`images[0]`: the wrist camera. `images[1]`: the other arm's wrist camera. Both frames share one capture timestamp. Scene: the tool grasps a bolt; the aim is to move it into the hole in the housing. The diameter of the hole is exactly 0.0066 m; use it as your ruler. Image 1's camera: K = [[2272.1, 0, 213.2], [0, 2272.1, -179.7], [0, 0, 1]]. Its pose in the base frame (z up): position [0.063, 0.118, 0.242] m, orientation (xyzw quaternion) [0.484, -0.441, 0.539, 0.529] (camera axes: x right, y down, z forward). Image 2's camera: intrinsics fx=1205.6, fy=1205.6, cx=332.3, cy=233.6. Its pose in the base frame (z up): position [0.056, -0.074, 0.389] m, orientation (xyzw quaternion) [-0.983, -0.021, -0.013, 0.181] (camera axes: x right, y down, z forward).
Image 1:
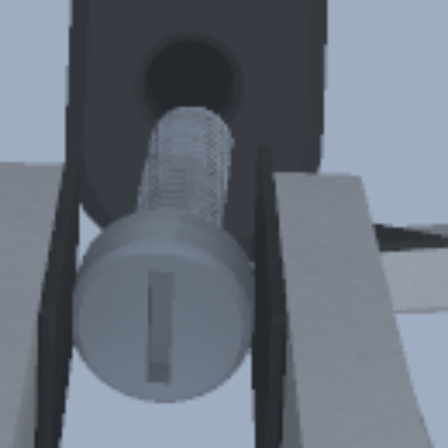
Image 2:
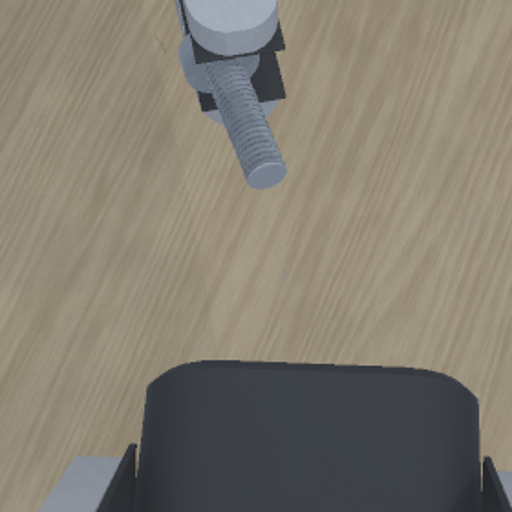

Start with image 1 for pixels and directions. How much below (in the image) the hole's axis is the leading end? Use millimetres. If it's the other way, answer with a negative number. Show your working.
Leading end at (191, 141), hole at (189, 86)
Gap along the axis ≈ 26.3 mm
Pushed straight in, it lands at (192, 110)
Its miss has a component of 23.7 px down in the image
Scale that way ≈ 14.03 px/mm
Offset = 23.7 / 14.03 = 1.7 mm
Answer: 1.7
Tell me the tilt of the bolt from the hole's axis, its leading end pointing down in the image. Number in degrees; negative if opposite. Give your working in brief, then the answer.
Leading end at (191, 141)
20 mm back along its center line: (162, 314)
If it were straight, that would be at (190, 175)
The difference has a component of 143.4 px down in the image
At about 19.59 px/mm, that's 143.4 / 19.59 = 7.3 mm
Its back end leans asin(7.3 / 20) = 21° that way, so its leading end points up in the image
Answer: -21
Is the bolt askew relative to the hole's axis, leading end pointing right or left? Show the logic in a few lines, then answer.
Leading end at (191, 141)
20 mm back along its center line: (162, 314)
If it were straight, that would be at (190, 175)
The difference has a component of 28.7 px left
At about 19.42 px/mm, that's 28.7 / 19.42 = 1.5 mm
Its back end leans asin(1.5 / 20) = 4° that way, so its leading end points right
Answer: Right
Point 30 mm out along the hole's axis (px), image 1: (187, 118)
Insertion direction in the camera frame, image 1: [-0.01, 0.06, 1.00]
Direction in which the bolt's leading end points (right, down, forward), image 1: [0.07, -0.31, 0.95]
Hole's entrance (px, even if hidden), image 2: (269, 392)
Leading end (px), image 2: (267, 177)
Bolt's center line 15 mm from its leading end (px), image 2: (228, 81)
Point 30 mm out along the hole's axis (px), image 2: (283, 152)
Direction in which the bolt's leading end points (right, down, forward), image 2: [0.34, 0.80, -0.49]
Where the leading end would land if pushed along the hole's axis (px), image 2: (253, 390)
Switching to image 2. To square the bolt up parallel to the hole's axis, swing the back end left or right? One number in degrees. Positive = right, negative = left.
21
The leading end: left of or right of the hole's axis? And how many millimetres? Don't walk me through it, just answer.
Left, 1.7 mm
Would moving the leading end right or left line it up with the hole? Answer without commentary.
Right
